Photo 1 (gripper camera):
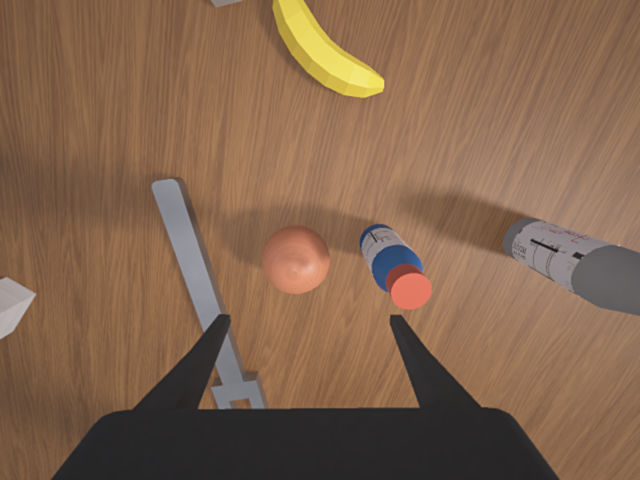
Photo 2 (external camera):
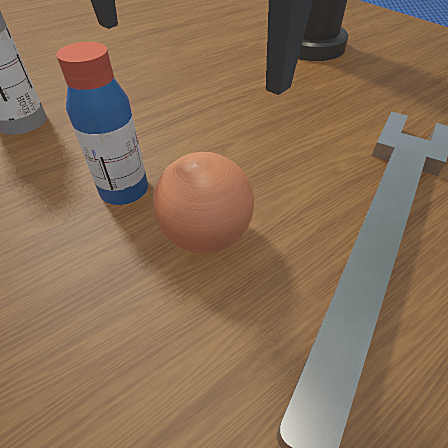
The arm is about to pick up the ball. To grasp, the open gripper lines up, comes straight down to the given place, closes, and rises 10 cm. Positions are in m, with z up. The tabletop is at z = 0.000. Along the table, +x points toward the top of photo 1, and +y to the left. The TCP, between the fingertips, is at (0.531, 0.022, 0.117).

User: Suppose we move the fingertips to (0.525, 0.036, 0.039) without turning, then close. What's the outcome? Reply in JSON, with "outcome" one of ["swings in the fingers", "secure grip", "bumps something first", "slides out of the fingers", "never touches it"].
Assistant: {"outcome": "secure grip"}

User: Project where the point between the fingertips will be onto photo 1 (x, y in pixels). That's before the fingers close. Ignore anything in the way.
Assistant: (295, 273)
